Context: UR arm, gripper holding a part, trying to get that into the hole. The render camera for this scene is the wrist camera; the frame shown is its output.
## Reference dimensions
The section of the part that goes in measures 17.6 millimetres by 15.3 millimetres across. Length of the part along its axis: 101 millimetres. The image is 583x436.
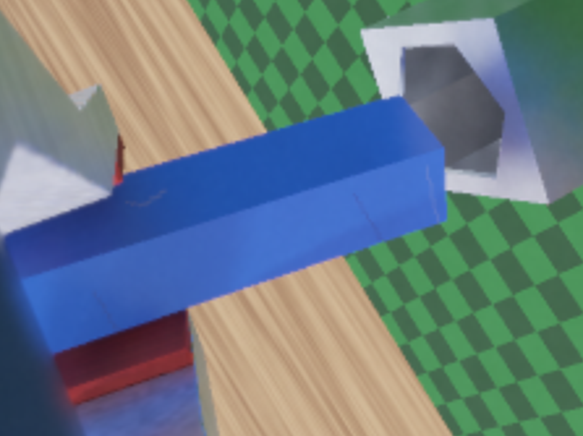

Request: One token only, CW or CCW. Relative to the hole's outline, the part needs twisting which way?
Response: CW
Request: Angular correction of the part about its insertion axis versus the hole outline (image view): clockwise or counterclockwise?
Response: clockwise
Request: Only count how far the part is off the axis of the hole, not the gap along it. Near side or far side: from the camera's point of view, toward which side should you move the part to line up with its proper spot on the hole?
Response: Near side
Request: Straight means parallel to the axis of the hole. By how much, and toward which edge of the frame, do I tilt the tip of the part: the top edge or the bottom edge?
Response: 8.8° toward the top edge
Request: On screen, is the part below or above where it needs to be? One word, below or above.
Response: below
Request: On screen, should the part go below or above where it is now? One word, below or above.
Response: above
